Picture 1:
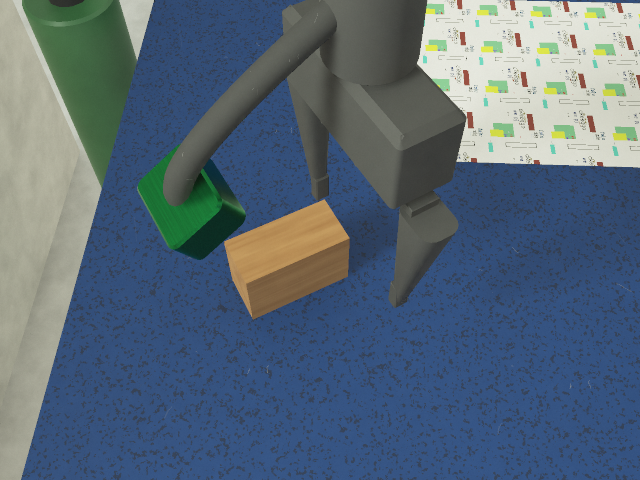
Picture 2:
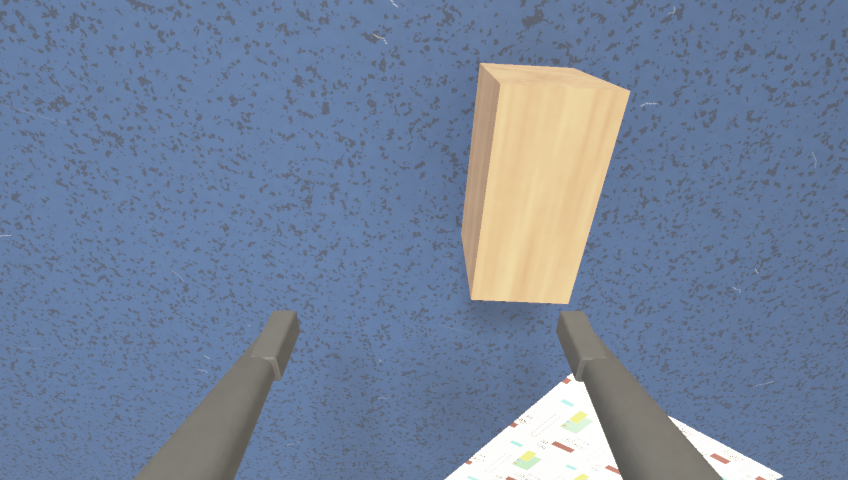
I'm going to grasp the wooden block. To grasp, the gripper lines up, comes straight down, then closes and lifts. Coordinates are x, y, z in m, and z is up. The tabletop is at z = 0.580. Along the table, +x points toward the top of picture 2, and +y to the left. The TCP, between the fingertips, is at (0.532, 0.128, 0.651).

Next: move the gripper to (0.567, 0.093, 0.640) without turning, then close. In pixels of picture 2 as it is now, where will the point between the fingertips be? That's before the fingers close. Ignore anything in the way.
(537, 216)

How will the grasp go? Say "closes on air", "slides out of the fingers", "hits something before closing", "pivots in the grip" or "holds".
closes on air

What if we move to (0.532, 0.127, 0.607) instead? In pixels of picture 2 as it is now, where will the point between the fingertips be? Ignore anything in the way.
(430, 253)

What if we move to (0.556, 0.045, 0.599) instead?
(624, 196)

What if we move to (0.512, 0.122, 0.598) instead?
(439, 279)

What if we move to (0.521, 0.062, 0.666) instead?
(635, 382)
